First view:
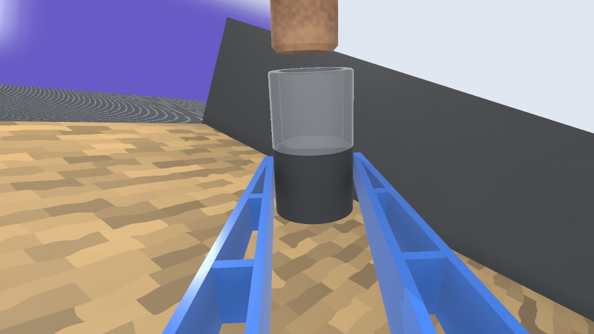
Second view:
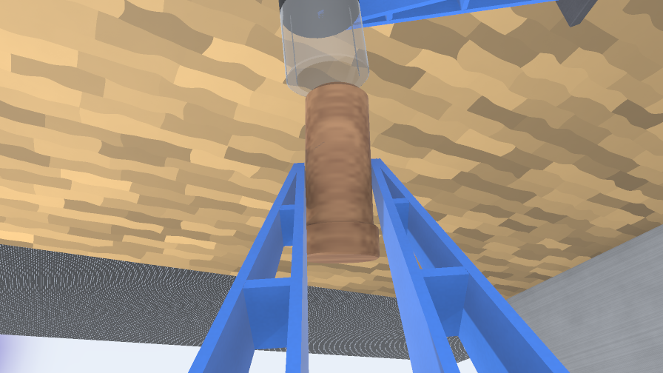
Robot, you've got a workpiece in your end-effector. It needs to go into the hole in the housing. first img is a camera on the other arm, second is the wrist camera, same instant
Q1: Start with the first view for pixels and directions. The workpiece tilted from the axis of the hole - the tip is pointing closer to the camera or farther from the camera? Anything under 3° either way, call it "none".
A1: closer
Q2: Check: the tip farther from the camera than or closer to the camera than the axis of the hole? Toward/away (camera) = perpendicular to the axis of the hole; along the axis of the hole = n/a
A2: closer
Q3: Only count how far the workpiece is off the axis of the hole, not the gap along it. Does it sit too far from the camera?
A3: No.
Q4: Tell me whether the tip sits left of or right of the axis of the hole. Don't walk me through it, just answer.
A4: left
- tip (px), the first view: (304, 52)
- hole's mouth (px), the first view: (310, 69)
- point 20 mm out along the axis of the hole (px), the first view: (308, 3)
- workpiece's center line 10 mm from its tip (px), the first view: (304, 19)
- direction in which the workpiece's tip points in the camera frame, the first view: [0.02, 0.97, 0.22]
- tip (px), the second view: (336, 95)
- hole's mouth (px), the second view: (328, 78)
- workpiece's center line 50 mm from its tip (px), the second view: (339, 243)
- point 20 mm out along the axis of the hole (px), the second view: (334, 134)
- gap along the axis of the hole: 6 mm
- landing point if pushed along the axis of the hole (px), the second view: (334, 80)
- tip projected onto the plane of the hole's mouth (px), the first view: (305, 70)
